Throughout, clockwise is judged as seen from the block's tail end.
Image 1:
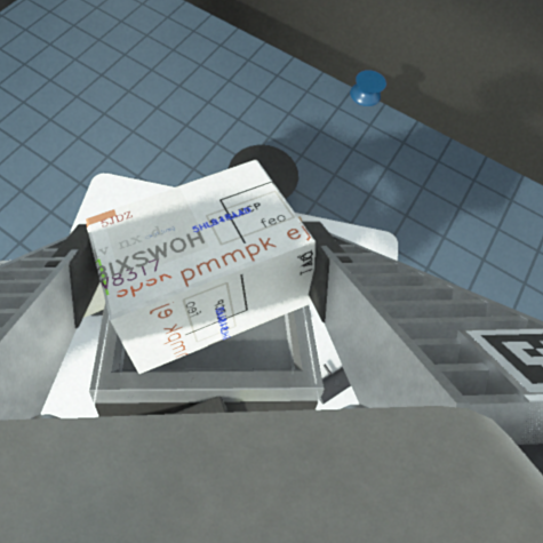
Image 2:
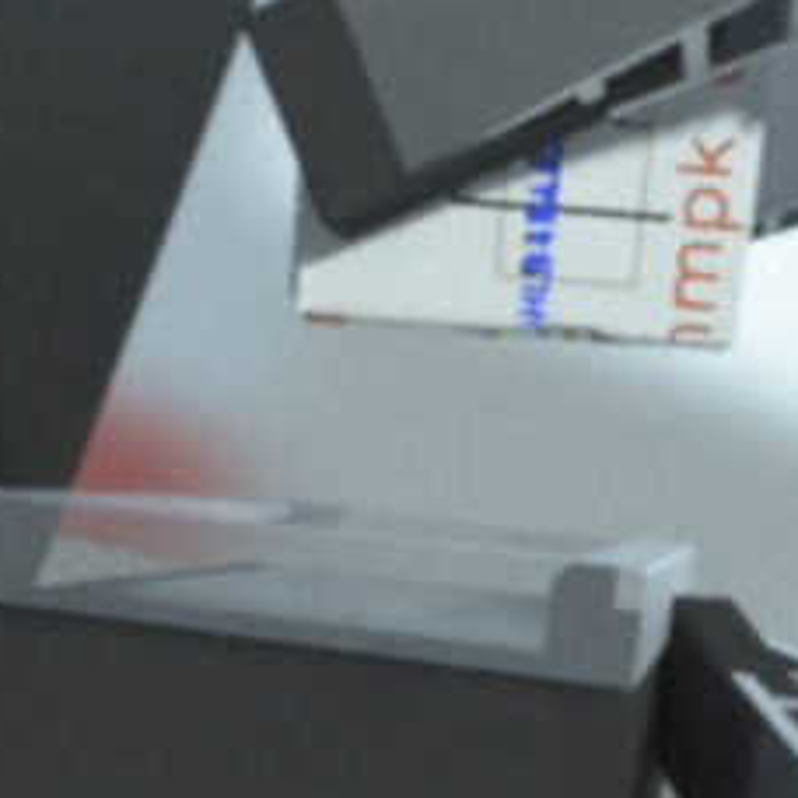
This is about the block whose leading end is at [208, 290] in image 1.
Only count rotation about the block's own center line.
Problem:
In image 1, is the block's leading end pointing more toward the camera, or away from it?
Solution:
Away
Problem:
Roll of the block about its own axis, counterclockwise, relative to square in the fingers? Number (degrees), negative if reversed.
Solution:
+19
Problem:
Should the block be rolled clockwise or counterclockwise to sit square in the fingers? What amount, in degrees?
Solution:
Clockwise, 19°
